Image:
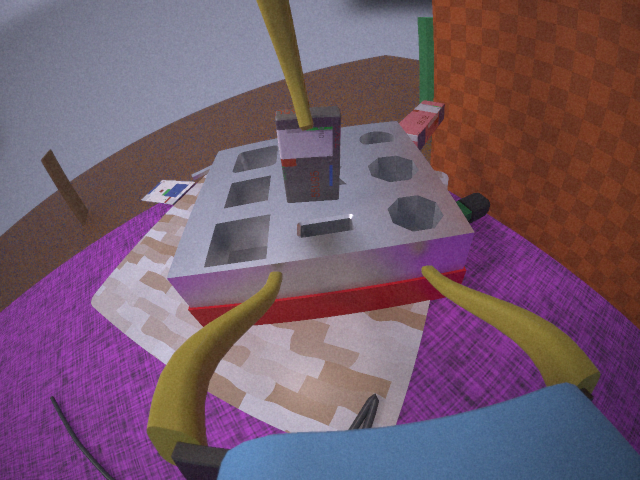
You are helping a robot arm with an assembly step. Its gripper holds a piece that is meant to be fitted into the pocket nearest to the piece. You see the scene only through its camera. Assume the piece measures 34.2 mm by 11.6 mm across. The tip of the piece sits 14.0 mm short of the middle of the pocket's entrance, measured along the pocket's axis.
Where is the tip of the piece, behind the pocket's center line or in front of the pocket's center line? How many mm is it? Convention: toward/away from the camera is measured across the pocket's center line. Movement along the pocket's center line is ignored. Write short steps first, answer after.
Lower end at (312, 196), pocket at (326, 225)
Gap along the axis ≈ 14.0 mm
Pushed straight in, it lands at (315, 212)
Its miss has a component of 14.9 px away from the viewer
Scale that way ≈ 0.95 px/mm
Offset = 14.9 / 0.95 = 15.7 mm
Final answer: 15.7 mm behind

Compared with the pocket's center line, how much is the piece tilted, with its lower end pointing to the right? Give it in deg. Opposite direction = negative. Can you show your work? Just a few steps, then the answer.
Lower end at (312, 196)
30 mm back along its center line: (310, 160)
If it were straight, that would be at (304, 156)
The difference has a component of 5.1 px to the right
At about 1.67 px/mm, that's 5.1 / 1.67 = 3.1 mm
Its back end leans asin(3.1 / 30) = 6° that way, so its lower end points to the left
Final answer: -6

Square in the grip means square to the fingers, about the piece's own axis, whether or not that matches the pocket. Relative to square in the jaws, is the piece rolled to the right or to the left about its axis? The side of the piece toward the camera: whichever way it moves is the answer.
Right

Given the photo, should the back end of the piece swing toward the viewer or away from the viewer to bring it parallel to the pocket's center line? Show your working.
Lower end at (312, 196)
30 mm back along its center line: (310, 160)
If it were straight, that would be at (304, 156)
The difference has a component of 3.6 px toward the viewer
At about 0.77 px/mm, that's 3.6 / 0.77 = 4.7 mm
Its back end leans asin(4.7 / 30) = 9° that way, so its lower end points away from the viewer
Final answer: Away

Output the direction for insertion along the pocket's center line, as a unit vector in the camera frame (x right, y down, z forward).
[0.15, 0.70, 0.70]

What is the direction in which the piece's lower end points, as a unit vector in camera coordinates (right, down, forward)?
[0.02, 0.60, 0.80]
